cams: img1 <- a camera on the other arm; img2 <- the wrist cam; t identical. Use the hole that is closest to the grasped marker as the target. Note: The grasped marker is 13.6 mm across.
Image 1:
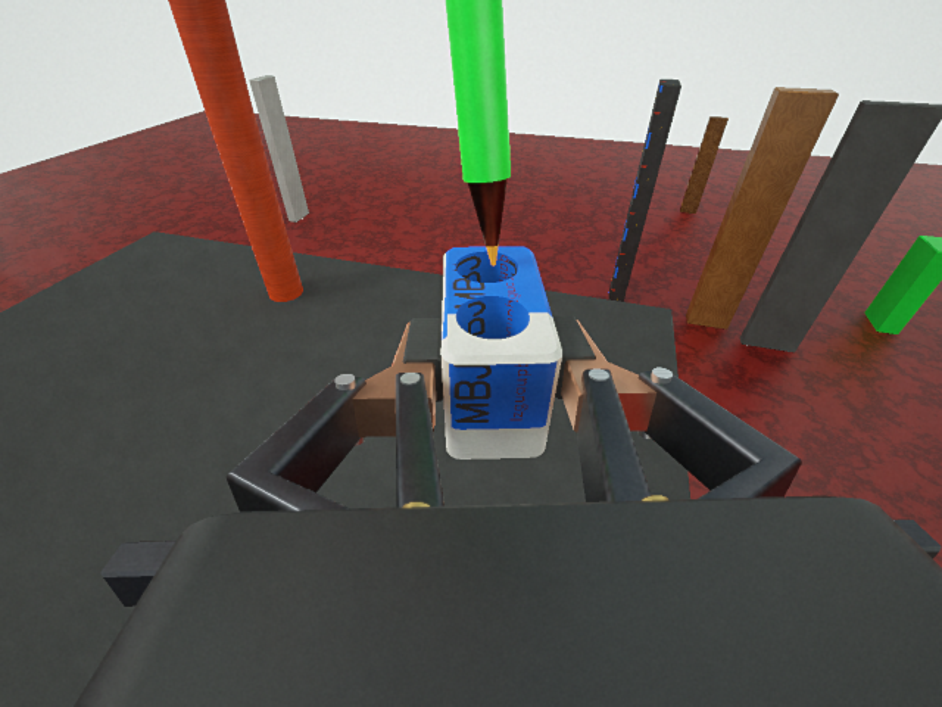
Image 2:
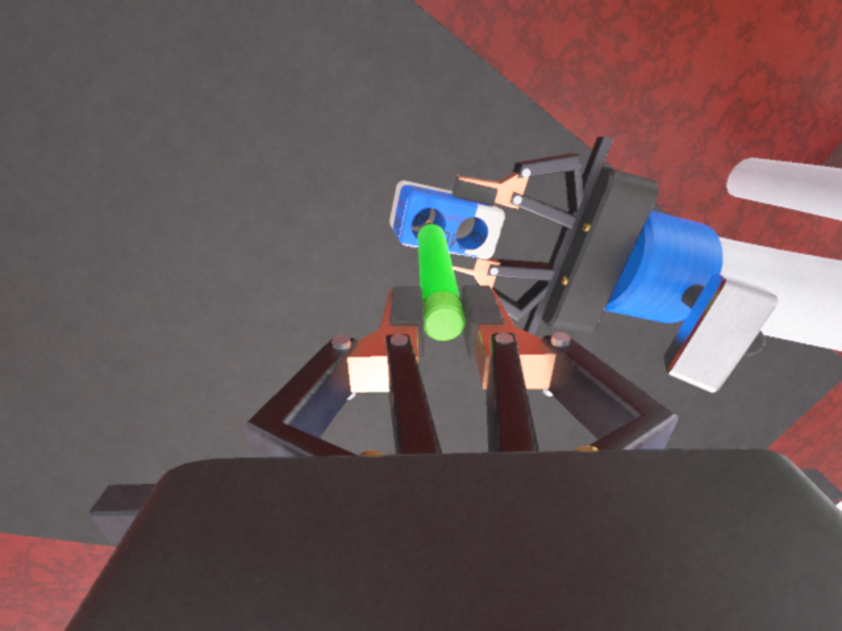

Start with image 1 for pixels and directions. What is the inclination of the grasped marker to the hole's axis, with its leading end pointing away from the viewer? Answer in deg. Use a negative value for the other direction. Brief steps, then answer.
If it were straight, the grasped marker would be seen about 61° from end-on
It's seen about 70° from end-on
Its rear end leans 70 - 61 = 9° away from the viewer, so its leading end points toward the viewer
Answer: -9
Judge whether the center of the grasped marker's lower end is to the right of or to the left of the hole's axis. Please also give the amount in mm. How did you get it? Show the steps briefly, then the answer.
Leading end at (493, 264), hole at (486, 266)
Gap along the axis ≈ 0.3 mm
Pushed straight in, it lands at (493, 265)
Its miss has a component of 6.7 px to the right
Scale that way ≈ 3.18 px/mm
Offset = 6.7 / 3.18 = 2.1 mm
Answer: right, 2.1 mm
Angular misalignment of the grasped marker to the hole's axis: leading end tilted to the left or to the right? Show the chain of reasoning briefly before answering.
Leading end at (493, 264)
50 mm back along its center line: (479, 78)
If it were straight, that would be at (501, 79)
The difference has a component of 22.1 px to the left
At about 4.03 px/mm, that's 22.1 / 4.03 = 5.5 mm
Its rear end leans asin(5.5 / 50) = 6° that way, so its leading end points to the right
Answer: right
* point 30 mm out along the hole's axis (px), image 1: (489, 167)
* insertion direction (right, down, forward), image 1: [0.00, 0.76, 0.65]
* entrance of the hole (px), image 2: (428, 225)
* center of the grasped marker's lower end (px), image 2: (428, 221)
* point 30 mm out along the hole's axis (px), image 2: (442, 241)
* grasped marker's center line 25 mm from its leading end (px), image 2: (431, 237)
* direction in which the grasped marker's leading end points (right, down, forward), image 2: [-0.03, -0.51, 0.86]
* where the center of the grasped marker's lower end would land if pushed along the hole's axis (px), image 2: (428, 221)
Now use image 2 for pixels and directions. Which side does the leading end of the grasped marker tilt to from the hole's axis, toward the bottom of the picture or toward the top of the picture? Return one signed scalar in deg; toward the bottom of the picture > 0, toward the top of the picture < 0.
-3
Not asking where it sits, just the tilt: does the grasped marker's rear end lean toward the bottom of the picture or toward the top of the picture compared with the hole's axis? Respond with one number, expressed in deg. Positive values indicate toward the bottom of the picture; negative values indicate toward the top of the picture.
3
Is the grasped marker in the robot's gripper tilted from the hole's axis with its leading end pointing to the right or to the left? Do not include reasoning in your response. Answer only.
right
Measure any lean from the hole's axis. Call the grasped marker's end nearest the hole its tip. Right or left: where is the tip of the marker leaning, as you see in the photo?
right
